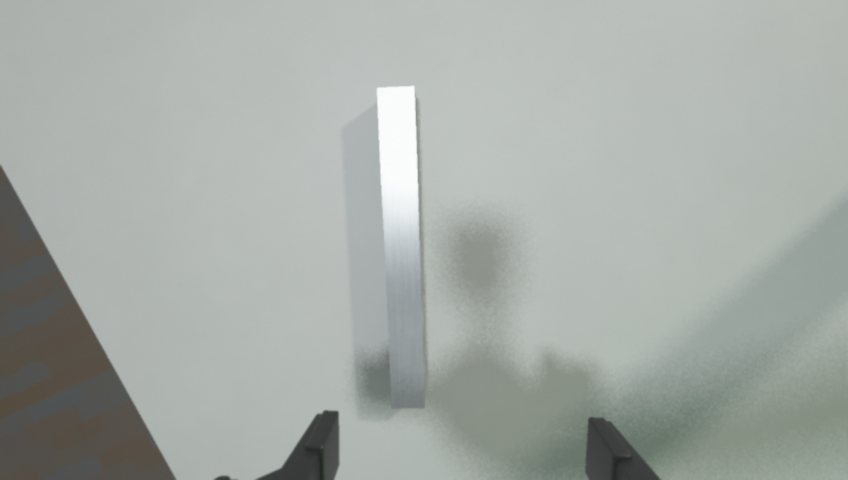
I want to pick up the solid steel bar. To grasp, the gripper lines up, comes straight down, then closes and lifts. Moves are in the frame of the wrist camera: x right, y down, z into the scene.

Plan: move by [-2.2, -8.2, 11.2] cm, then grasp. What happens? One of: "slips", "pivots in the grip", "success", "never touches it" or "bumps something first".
success

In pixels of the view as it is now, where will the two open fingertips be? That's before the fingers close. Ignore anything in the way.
[340, 218] and [479, 220]

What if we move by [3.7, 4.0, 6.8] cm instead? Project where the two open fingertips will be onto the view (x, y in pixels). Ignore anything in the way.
[439, 454] and [609, 459]

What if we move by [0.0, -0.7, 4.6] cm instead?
[359, 376] and [547, 380]
